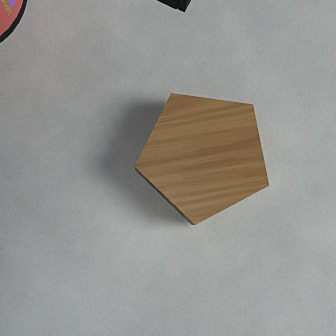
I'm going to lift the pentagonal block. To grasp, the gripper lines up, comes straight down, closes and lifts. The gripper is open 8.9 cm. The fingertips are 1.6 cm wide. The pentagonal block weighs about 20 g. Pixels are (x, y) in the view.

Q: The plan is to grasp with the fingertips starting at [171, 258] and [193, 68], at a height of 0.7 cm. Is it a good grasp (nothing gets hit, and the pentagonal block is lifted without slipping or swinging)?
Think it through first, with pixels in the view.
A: Way in: clear.
The fingers overlap it by 0.7 cm from their tips.
Width at the pads: 5.6 cm
Once gripped, the pads press on it about 20° from head-on.
Weight: about 20 g
Center of mass: [202, 156], 0.8 cm horizontally from the middle of where it's gripped
The pads can hold that.
Answer: Yes.
